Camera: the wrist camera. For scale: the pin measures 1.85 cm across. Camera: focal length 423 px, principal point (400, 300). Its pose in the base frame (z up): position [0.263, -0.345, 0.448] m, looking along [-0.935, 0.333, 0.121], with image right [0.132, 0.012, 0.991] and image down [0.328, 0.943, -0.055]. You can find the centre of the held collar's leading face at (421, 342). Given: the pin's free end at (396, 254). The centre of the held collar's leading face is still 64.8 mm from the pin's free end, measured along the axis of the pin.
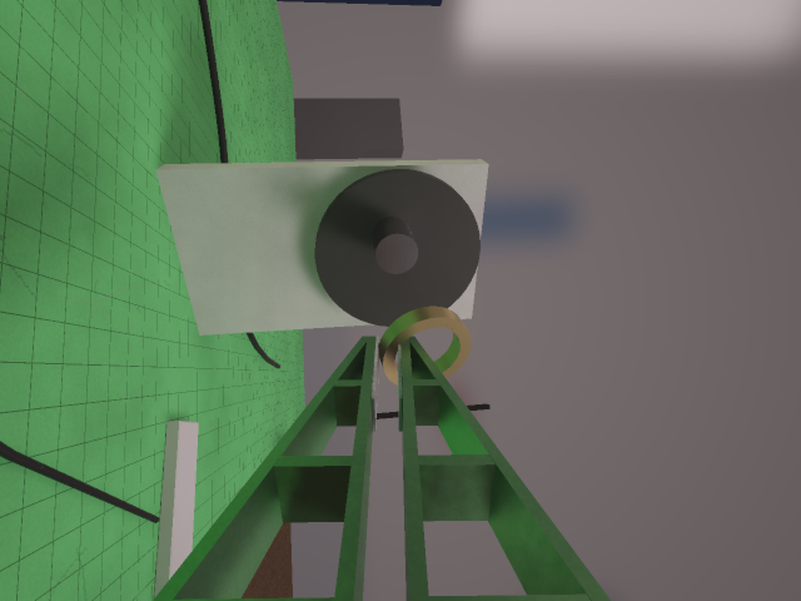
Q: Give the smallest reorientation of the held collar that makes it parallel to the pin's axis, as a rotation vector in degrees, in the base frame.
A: [-2, 9, -6]

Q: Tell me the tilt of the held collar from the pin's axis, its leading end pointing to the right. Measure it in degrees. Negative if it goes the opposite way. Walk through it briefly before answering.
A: Leading end at (421, 342)
10 mm back along its center line: (433, 365)
If it were straight, that would be at (428, 363)
The difference has a component of 4.5 px to the right
At about 3.64 px/mm, that's 4.5 / 3.64 = 1.2 mm
Its tail end leans asin(1.2 / 10) = 7° that way, so its leading end points to the left
Answer: -7

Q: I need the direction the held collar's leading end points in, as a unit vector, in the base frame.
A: [-0.95, -0.28, -0.16]

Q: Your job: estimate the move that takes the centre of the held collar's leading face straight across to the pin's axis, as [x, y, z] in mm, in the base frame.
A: [0.1, -0.6, 0.7]

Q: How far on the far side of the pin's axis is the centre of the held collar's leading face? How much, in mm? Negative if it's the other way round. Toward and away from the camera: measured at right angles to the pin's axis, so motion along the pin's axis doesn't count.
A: 0.4

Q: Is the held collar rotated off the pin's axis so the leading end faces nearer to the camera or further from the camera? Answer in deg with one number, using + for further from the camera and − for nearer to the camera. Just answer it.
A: -9

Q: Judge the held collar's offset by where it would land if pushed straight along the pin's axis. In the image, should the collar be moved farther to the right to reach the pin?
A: Yes

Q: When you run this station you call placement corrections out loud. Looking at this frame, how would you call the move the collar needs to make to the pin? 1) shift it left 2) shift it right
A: 2
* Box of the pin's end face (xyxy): [375, 233, 418, 273]
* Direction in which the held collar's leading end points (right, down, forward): [-0.29, -0.56, 0.77]
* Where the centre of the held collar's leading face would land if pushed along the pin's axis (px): (395, 255)
